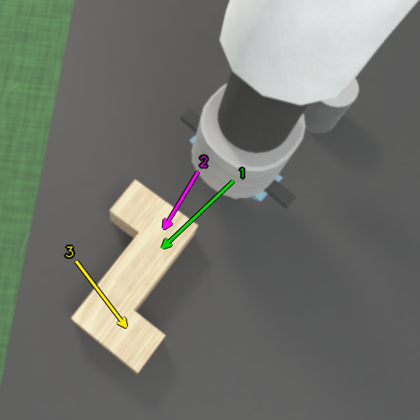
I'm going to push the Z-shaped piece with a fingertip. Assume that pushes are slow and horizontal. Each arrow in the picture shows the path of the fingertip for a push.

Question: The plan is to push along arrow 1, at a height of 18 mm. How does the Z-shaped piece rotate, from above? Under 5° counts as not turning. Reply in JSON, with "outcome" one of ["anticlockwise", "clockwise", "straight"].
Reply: {"outcome": "straight"}
